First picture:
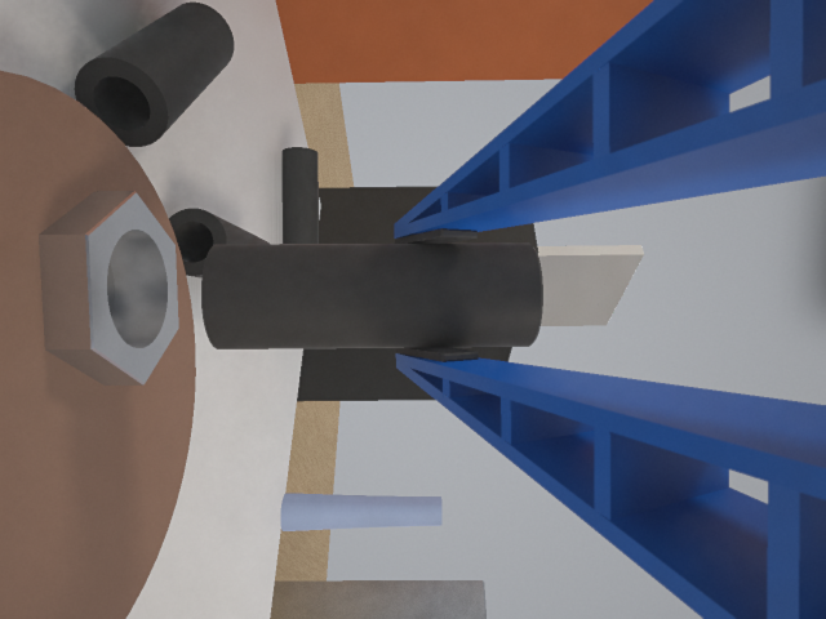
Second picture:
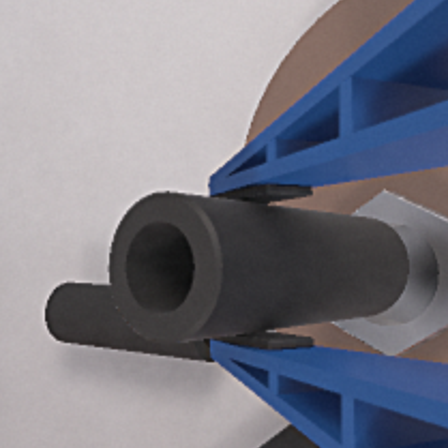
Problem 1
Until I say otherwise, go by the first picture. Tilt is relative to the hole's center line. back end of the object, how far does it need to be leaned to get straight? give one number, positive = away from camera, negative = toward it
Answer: -2.5°
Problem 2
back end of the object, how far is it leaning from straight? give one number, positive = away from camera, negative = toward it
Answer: +2.5°
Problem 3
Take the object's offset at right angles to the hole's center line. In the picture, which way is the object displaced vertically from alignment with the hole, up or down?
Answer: Down
